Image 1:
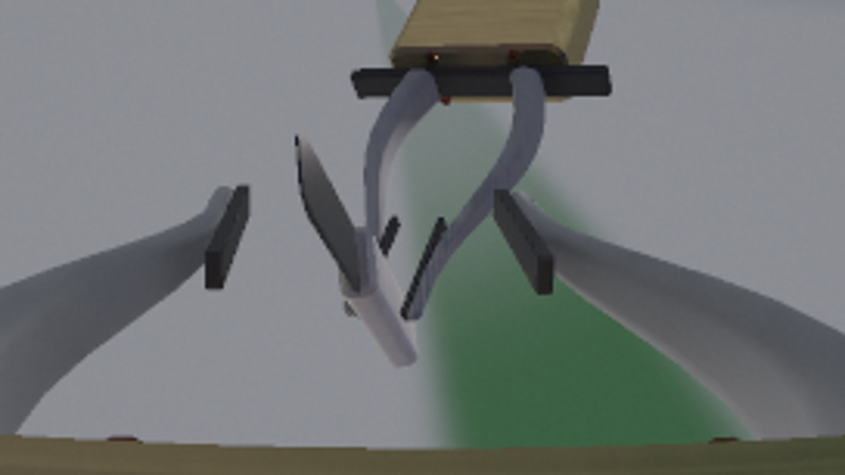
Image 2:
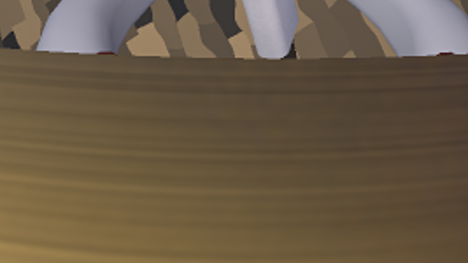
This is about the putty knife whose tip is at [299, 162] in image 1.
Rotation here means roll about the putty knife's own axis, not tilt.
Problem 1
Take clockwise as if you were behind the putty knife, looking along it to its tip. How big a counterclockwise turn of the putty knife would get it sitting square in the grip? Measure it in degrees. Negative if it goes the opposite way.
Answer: 17
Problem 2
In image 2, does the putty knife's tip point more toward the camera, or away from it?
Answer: Away
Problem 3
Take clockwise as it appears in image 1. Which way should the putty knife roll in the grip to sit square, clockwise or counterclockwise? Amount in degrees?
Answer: Clockwise, 17 degrees
